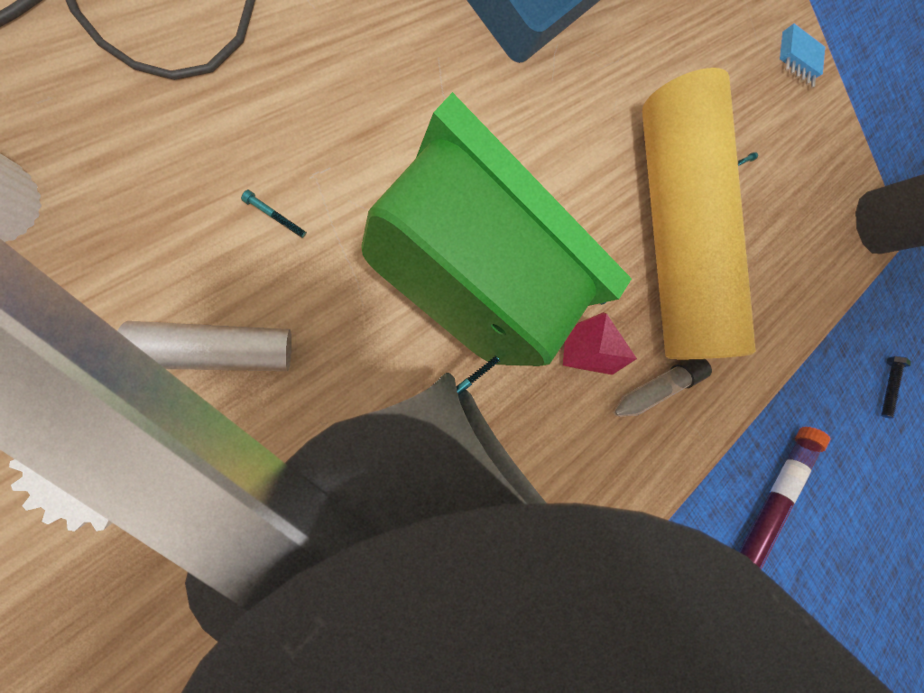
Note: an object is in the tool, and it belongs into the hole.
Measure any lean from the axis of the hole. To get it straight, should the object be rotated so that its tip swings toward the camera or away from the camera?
Away from the camera
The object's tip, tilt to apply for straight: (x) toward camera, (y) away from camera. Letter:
y
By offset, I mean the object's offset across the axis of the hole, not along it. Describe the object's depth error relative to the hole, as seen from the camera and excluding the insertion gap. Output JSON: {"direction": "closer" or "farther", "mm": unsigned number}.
{"direction": "farther", "mm": 22.6}
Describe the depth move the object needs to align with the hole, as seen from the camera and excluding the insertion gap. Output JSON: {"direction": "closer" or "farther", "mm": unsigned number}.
{"direction": "closer", "mm": 22.6}
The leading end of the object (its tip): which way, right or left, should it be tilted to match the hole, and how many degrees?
Left, 16°
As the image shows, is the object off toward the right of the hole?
Yes
